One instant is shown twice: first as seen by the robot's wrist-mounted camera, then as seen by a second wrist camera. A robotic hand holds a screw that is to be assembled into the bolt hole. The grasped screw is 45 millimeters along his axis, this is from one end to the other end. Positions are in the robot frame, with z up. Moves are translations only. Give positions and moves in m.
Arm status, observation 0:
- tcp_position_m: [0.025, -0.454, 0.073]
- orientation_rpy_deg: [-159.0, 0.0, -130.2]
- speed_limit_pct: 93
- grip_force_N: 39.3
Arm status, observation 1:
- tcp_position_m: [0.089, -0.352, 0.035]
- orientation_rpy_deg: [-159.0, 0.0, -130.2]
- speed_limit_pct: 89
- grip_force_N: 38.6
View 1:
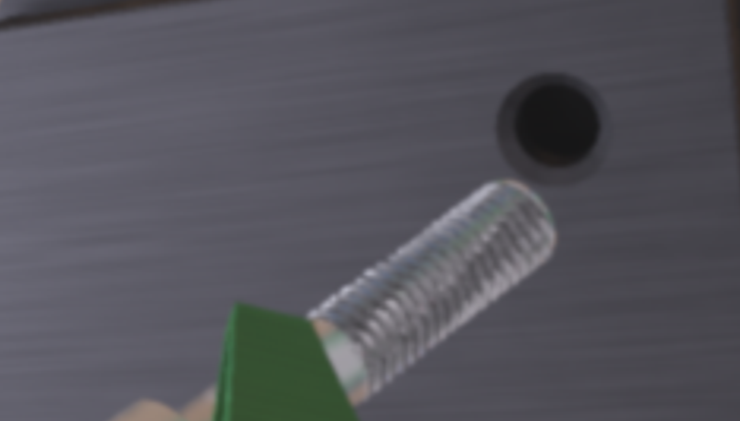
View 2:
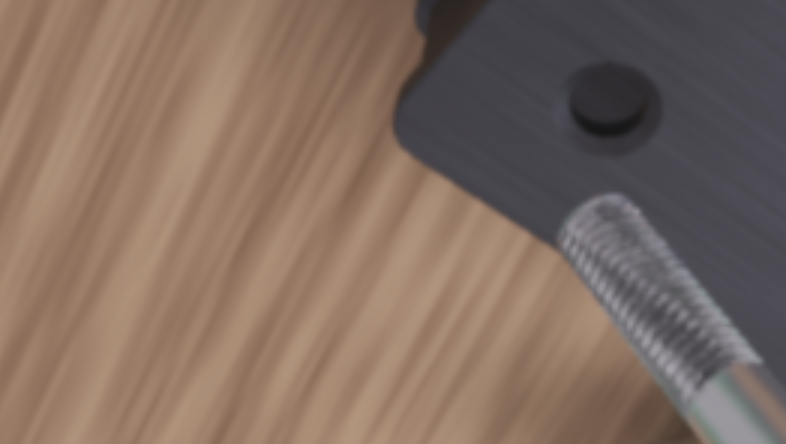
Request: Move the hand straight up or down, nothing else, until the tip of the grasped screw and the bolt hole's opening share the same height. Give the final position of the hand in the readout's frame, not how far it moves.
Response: [0.089, -0.352, 0.010]
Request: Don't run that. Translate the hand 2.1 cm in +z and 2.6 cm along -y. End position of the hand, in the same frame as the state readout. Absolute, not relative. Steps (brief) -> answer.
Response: Now at [0.089, -0.352, 0.035]
Move by [0.000, -0.026, 0.021]
x: 0.089 + 0.000 = 0.089
y: -0.352 - 0.026 = -0.378
z: 0.035 + 0.021 = 0.056
Answer: [0.089, -0.378, 0.056]
